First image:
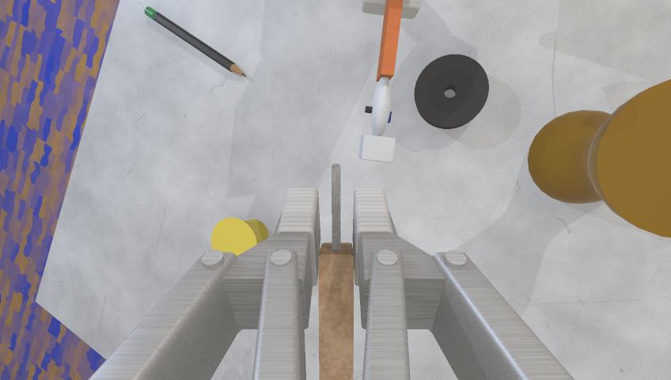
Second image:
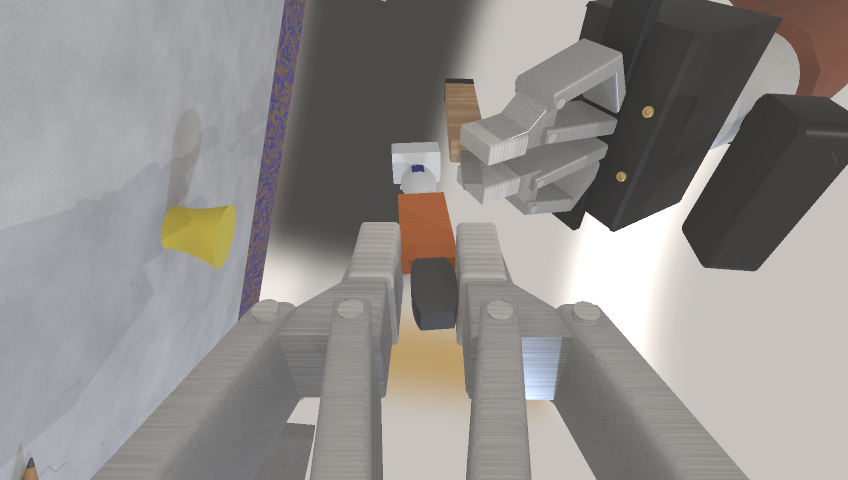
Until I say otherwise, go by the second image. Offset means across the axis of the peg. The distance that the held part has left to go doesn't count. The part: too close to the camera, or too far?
Too close

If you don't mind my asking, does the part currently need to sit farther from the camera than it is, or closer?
farther

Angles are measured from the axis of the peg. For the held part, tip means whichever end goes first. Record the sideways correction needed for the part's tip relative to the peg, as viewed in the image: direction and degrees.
Right, 5°

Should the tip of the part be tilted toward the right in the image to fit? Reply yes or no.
yes

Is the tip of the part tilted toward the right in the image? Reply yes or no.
no

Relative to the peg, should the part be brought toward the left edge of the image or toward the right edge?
It should be brought toward the right edge.

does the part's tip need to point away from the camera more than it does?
no

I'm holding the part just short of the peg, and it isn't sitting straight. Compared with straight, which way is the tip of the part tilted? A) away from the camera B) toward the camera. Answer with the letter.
A
